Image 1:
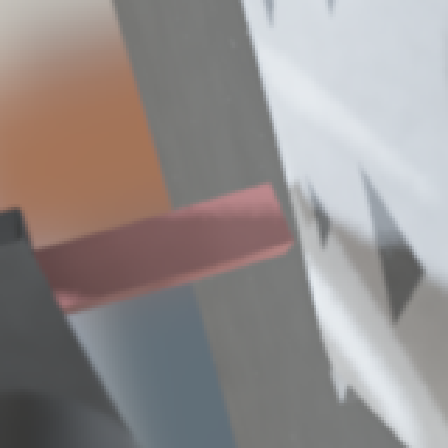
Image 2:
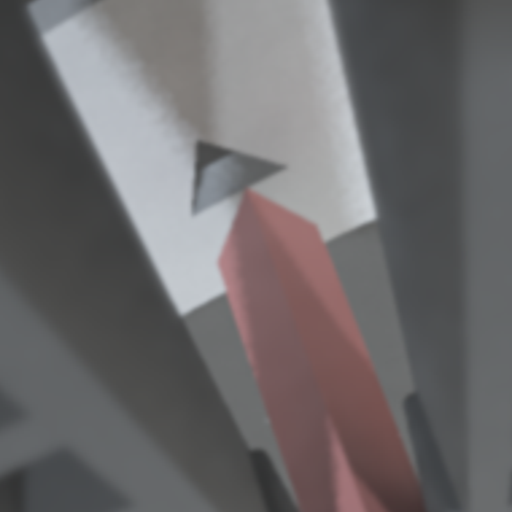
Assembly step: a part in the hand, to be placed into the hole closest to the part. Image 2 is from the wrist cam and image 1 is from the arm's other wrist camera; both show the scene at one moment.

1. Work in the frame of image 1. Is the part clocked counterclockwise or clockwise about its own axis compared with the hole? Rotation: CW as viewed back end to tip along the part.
clockwise
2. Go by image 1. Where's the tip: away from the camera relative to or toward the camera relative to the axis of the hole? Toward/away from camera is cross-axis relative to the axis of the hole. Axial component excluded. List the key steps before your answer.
Image 1: tip at (283, 225), hole at (319, 216)
Image 2: tip at (260, 225), hole at (225, 175)
Let g be the gap along the axis, d the offset away from image 1's camera, and s the offset downward in image 1
s ≈ -0.2 mm
In image 1 it looks 5.6 mm out along the axis: 0.98 g + 0.2 d = 5.6
In image 2 it looks 6.5 mm out along the axis: 0.73 g + 0.62 d - 0.29 s = 6.5
Solving: g = 4.7 mm, d = 4.8 mm
So: away
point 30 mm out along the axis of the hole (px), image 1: (117, 271)
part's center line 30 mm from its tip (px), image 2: (342, 450)
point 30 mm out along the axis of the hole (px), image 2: (296, 397)
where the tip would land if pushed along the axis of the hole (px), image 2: (250, 195)
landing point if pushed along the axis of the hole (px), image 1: (313, 217)
